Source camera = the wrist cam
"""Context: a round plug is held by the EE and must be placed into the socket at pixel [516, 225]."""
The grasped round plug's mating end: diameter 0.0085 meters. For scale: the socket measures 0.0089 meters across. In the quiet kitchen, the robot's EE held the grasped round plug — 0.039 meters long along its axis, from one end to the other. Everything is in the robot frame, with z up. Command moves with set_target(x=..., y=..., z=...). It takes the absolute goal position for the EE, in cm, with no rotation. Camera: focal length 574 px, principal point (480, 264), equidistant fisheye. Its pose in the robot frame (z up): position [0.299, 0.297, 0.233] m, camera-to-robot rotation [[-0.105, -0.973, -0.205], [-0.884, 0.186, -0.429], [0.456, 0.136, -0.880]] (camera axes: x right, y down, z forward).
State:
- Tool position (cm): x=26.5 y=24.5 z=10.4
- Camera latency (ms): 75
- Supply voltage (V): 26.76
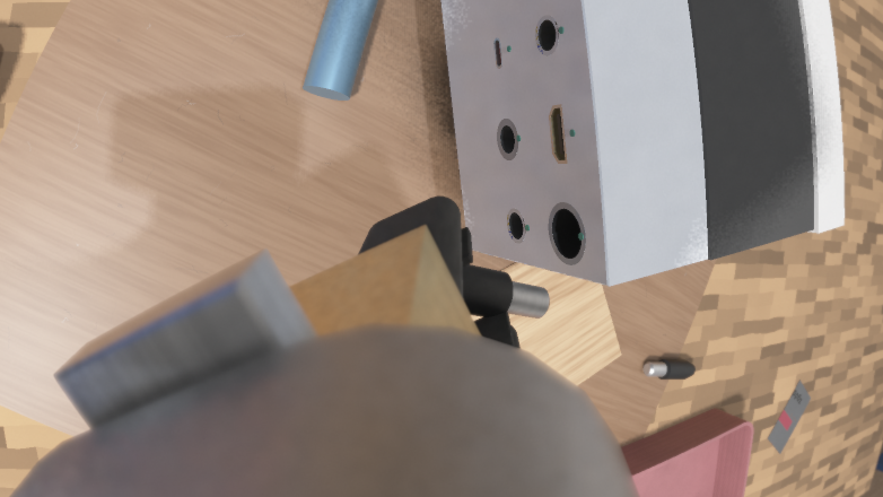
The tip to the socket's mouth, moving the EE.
set_target(x=28.1, y=23.2, z=7.0)

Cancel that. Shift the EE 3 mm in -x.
set_target(x=26.2, y=24.5, z=10.4)
